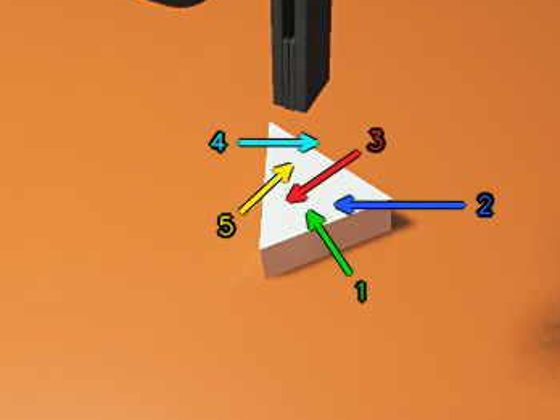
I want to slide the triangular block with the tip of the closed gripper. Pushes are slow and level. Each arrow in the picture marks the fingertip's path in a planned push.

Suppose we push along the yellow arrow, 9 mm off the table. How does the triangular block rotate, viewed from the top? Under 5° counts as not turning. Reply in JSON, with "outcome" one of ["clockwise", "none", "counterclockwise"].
{"outcome": "clockwise"}
